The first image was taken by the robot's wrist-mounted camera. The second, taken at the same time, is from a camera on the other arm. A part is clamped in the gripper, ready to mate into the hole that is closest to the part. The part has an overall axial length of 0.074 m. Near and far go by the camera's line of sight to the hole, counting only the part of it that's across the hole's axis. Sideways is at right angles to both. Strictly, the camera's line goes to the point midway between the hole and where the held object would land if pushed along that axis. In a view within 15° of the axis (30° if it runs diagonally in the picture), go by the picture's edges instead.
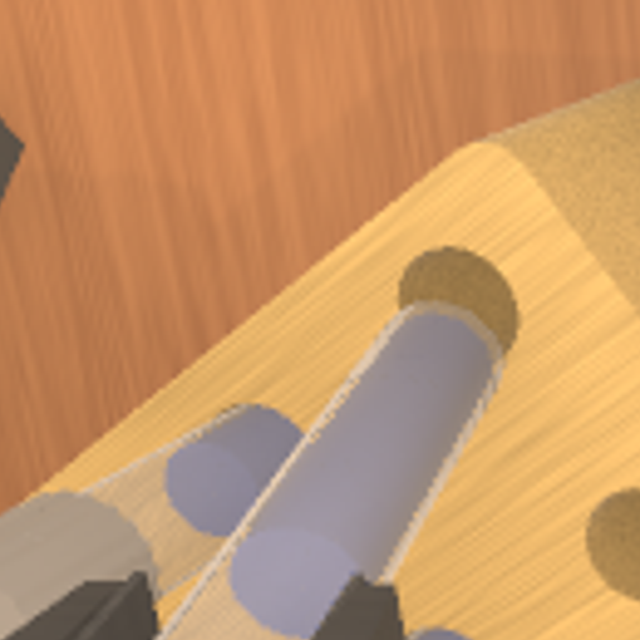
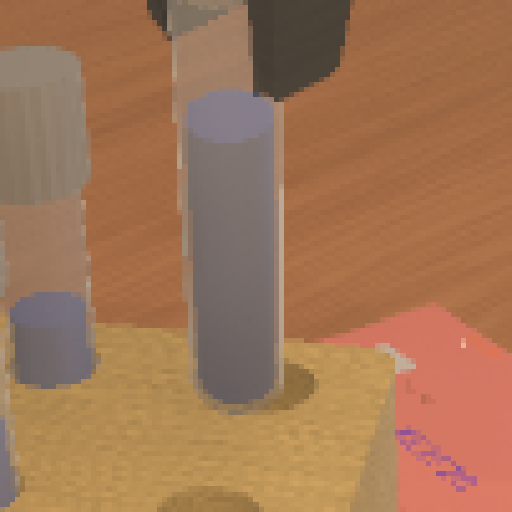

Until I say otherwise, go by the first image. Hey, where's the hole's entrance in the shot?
[457, 310]

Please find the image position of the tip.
[444, 353]

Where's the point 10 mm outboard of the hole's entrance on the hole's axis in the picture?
[405, 339]

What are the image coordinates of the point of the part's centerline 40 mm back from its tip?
[301, 577]

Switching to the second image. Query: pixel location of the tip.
[237, 383]

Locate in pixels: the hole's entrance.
[267, 385]

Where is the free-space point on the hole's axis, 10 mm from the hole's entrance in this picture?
[264, 315]

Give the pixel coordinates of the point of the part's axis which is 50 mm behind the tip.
[226, 46]

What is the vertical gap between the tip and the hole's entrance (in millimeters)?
1.3 mm

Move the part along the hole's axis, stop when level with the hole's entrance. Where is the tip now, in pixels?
[237, 392]

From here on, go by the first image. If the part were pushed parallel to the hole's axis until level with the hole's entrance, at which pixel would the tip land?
[451, 349]

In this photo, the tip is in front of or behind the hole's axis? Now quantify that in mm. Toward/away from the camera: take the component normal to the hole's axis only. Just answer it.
behind, 3.0 mm

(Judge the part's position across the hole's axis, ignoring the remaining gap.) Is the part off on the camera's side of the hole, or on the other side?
the other side

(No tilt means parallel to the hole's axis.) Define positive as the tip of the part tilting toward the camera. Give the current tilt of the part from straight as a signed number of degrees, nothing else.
-6.0

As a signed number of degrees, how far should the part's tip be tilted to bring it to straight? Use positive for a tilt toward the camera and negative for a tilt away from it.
+6.0°

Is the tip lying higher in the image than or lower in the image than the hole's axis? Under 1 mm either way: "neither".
lower

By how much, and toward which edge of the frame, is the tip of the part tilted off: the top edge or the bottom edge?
12.4° toward the top edge

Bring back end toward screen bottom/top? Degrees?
Toward screen top, 12.4°

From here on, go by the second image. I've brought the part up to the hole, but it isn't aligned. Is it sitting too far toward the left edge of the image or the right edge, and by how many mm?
The left edge, 3.8 mm

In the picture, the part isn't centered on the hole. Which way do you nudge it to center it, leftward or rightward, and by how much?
Rightward, 3.8 mm
